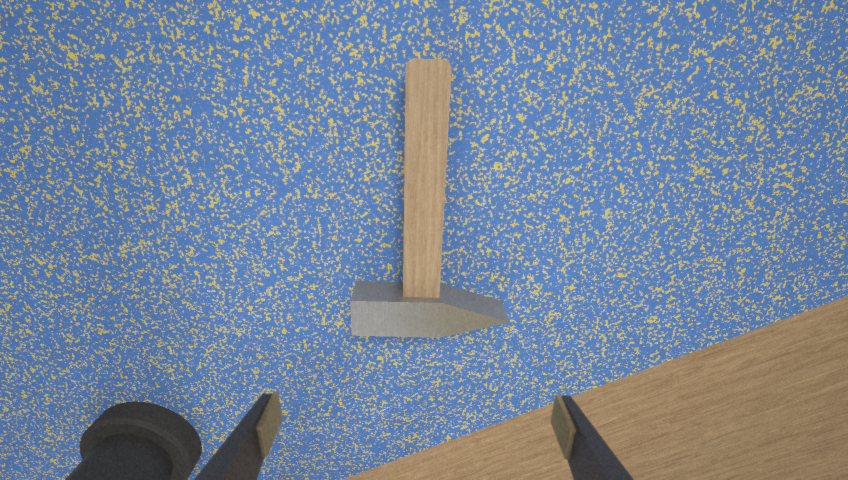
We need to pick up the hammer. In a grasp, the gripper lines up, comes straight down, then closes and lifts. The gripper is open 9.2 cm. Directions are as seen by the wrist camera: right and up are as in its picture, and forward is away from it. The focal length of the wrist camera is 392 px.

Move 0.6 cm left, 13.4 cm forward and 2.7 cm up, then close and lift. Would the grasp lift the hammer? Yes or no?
Yes
